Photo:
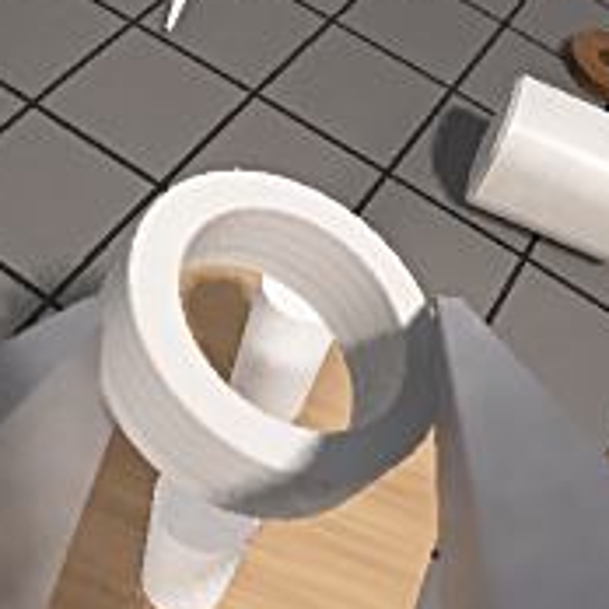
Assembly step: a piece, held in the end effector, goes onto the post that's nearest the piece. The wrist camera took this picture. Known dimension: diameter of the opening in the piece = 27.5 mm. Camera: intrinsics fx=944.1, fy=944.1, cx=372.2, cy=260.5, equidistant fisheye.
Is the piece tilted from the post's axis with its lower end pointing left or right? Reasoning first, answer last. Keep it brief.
Lower end at [249, 365]
10 mm back along its center line: [291, 320]
If it were straight, that would be at [263, 320]
The difference has a component of 26.8 px right
At about 9.52 px/mm, that's 26.8 / 9.52 = 2.8 mm
Its tail end leans asin(2.8 / 10) = 16° that way, so its lower end points left
Answer: left
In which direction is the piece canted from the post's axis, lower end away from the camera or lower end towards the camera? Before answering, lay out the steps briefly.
Lower end at [249, 365]
10 mm back along its center line: [291, 320]
If it were straight, that would be at [263, 320]
The difference has a component of 11.4 px away from the camera
At about 8.01 px/mm, that's 11.4 / 8.01 = 1.4 mm
Its tail end leans asin(1.4 / 10) = 8° that way, so its lower end points towards the camera
Answer: towards
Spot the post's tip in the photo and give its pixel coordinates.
[208, 500]
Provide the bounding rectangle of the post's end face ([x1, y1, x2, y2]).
[153, 450, 261, 552]
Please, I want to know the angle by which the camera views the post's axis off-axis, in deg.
21 degrees
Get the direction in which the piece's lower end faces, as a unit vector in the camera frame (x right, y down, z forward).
[-0.54, 0.55, 0.63]
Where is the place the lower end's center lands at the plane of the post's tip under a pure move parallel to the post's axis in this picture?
[209, 491]
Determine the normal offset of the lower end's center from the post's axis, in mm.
1.4 mm
